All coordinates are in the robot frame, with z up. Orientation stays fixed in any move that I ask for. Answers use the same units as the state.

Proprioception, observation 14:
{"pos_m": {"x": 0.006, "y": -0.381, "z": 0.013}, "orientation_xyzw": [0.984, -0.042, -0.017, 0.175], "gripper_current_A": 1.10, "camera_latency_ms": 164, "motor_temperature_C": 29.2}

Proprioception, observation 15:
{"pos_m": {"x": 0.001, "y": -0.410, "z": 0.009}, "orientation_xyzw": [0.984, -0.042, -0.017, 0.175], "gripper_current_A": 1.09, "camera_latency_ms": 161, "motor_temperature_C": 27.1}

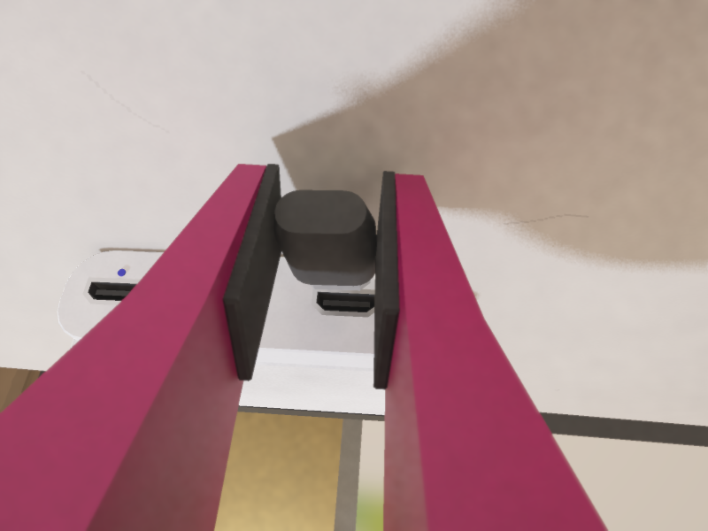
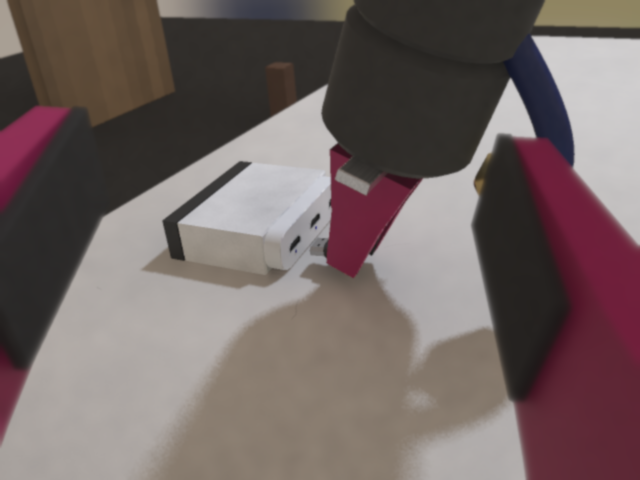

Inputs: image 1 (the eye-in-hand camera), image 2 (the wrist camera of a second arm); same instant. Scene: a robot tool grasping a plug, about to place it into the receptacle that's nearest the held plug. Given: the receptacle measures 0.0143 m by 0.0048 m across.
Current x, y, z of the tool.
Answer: {"x": 0.001, "y": -0.410, "z": 0.009}

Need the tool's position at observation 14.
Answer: {"x": 0.006, "y": -0.381, "z": 0.013}
